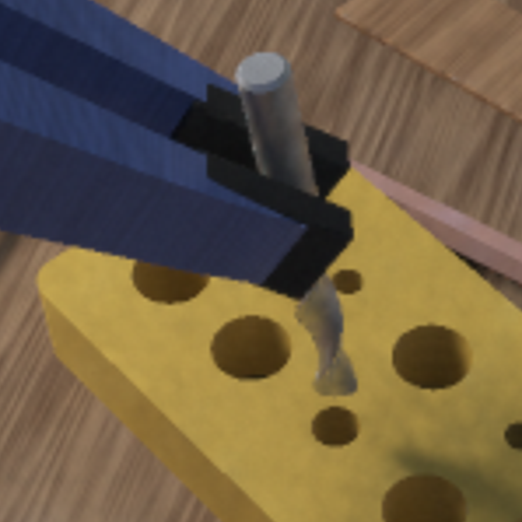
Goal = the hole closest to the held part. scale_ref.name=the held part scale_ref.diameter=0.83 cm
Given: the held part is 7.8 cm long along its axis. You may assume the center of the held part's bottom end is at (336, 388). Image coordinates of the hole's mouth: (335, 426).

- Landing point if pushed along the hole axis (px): (337, 426)
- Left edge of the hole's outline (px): (311, 427)
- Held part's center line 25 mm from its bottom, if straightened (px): (333, 301)
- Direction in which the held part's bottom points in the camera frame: [0.11, 0.48, 0.87]
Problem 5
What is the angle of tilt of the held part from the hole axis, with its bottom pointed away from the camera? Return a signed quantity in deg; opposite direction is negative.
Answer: -1
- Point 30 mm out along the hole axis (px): (332, 327)
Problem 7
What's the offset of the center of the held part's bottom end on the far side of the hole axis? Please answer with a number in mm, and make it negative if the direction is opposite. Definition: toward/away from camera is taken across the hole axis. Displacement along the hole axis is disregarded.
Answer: -0.1
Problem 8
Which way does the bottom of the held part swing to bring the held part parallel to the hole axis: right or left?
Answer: Left
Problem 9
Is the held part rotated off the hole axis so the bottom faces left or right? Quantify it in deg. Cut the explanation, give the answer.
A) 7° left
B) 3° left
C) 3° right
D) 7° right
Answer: D
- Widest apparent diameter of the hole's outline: 49 px
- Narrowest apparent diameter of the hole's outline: 40 px
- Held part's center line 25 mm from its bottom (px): (315, 301)
